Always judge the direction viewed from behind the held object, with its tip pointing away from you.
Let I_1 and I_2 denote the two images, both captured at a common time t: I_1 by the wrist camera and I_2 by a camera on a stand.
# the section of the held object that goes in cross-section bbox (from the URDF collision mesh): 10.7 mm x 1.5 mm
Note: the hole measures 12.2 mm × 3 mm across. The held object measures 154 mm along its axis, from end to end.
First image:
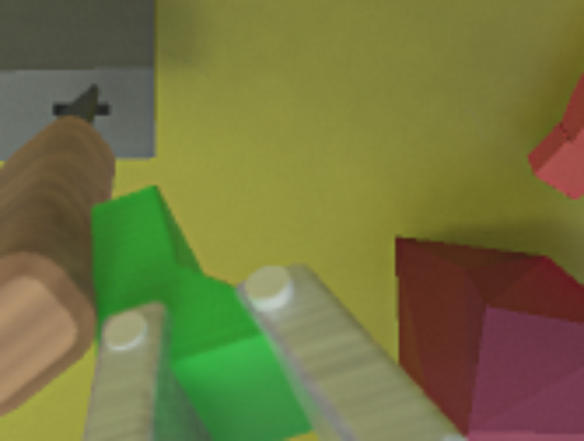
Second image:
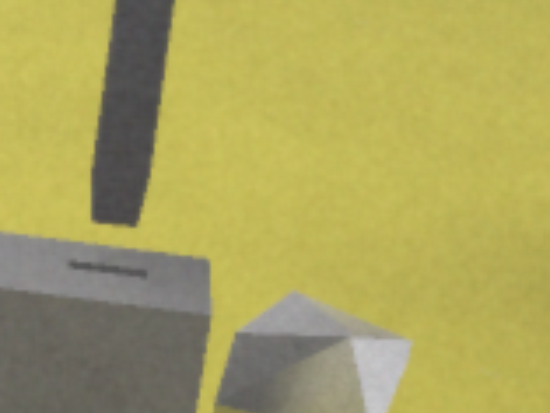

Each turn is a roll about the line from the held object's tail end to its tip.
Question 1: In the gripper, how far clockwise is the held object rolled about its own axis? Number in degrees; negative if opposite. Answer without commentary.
-17.9
